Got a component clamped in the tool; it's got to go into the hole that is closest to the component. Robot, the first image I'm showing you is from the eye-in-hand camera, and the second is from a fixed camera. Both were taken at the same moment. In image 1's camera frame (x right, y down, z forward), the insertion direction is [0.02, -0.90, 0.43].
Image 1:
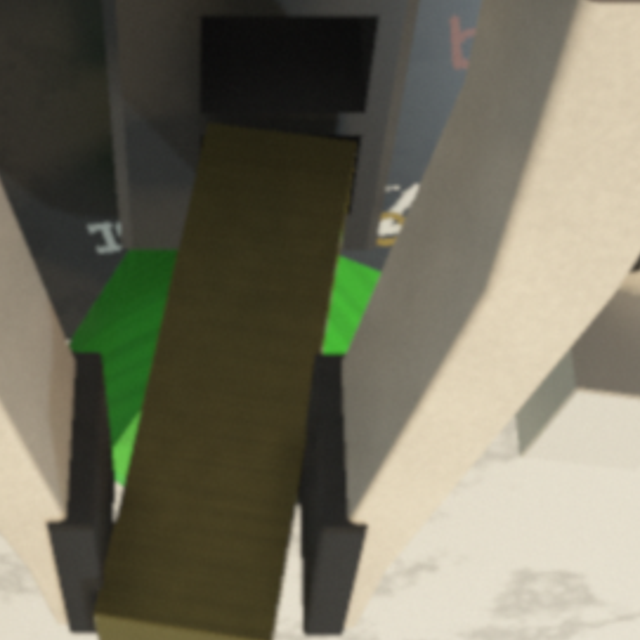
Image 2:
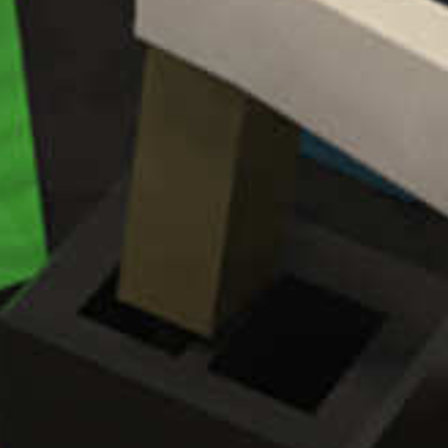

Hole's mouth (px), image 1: [277, 176]
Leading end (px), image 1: [279, 168]
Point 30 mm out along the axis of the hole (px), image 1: [280, 335]
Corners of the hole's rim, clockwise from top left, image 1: [199, 134], [362, 134], [350, 215], [199, 214]
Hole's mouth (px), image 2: [167, 287]
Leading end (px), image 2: [199, 283]
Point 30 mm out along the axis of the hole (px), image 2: [173, 137]
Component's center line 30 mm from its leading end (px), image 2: [223, 114]
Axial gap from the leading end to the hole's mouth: 0.33 cm
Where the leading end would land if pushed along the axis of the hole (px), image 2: [198, 299]
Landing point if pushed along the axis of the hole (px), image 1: [278, 151]
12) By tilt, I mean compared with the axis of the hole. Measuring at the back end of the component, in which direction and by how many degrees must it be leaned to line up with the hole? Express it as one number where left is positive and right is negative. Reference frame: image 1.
-10°
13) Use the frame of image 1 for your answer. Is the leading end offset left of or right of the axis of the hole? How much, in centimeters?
Right, 0.03 cm
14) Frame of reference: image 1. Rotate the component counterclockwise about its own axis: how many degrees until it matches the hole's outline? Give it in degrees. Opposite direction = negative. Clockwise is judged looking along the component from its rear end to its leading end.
0
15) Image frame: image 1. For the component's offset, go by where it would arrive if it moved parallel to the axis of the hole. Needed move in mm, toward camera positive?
-5.3 mm
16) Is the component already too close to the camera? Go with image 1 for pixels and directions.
Yes
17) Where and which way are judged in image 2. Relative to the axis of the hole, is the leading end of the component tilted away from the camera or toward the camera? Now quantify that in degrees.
Toward, 9 deg
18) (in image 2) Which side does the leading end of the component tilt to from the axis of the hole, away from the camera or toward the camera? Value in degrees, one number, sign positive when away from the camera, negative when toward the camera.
-9
